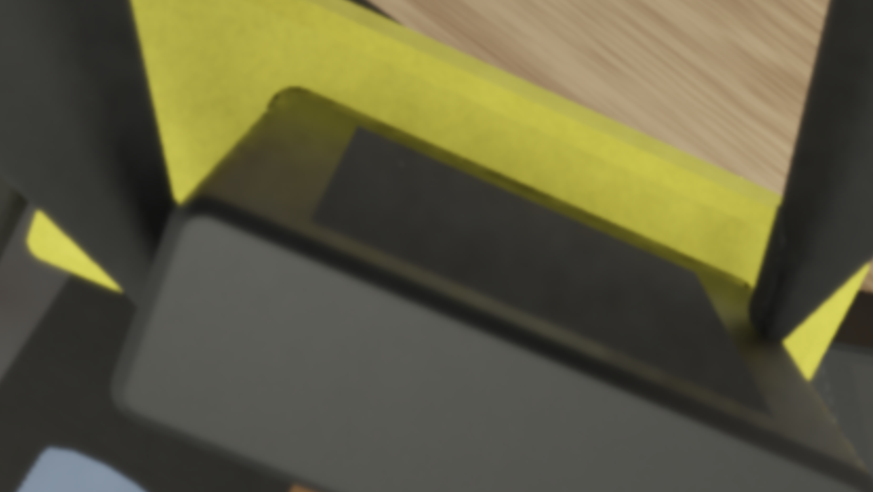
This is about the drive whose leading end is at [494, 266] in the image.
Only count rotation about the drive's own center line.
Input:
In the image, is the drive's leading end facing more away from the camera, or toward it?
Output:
Away

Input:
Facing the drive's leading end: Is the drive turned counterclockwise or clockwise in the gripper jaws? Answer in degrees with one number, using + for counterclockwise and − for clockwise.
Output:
23

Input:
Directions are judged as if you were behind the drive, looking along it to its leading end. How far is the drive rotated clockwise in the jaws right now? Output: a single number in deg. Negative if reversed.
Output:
23
